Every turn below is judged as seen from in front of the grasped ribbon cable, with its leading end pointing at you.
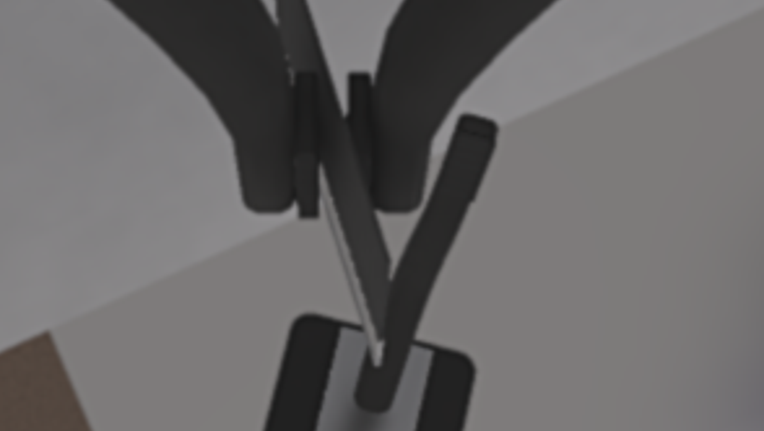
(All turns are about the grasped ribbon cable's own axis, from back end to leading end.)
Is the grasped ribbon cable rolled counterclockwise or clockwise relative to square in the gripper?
clockwise

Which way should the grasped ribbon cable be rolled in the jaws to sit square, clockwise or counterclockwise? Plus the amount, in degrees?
counterclockwise, 17°
